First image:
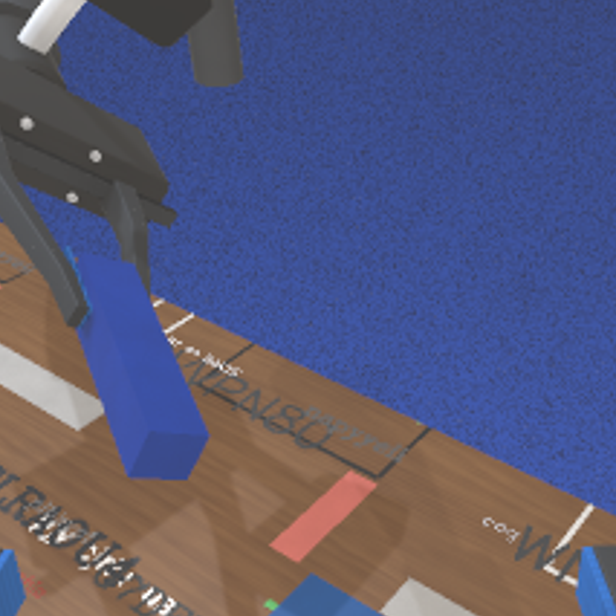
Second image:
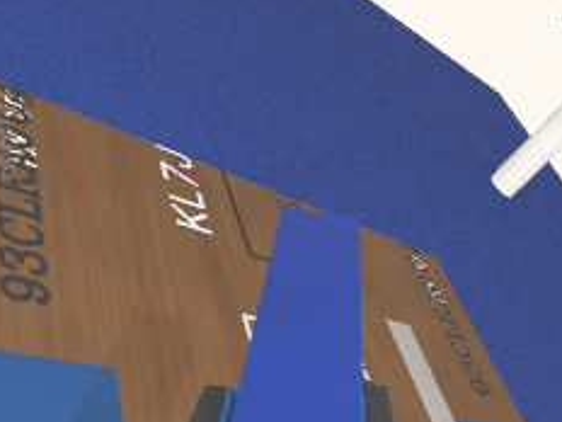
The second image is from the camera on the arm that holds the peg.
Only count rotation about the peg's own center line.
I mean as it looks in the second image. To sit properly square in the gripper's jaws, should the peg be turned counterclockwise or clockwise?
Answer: Counterclockwise

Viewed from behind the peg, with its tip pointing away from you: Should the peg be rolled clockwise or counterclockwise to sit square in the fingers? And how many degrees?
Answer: 10° counterclockwise

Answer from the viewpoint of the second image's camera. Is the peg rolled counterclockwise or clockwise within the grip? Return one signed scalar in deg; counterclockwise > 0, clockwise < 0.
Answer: -10
